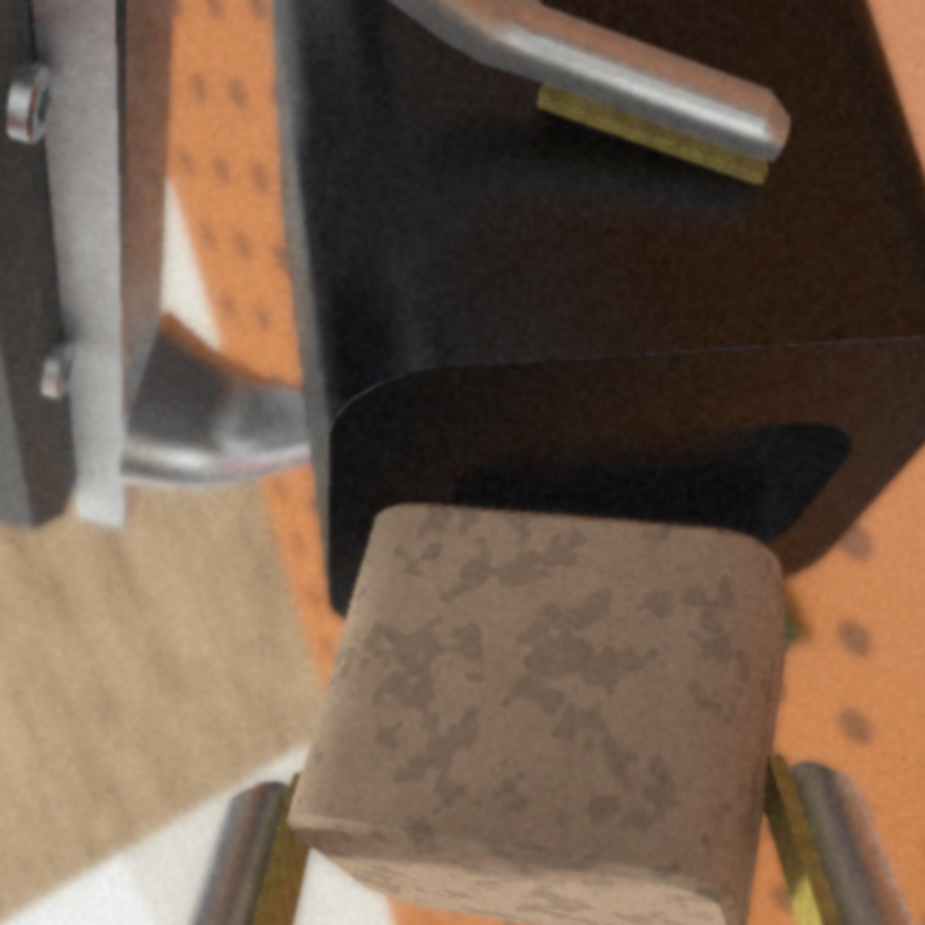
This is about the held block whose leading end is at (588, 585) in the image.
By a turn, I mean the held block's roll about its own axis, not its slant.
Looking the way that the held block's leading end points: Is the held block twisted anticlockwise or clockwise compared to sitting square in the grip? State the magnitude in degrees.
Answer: 11° anticlockwise

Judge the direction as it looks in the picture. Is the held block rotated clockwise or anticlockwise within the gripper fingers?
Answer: Anticlockwise

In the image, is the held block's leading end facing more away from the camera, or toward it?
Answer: Away
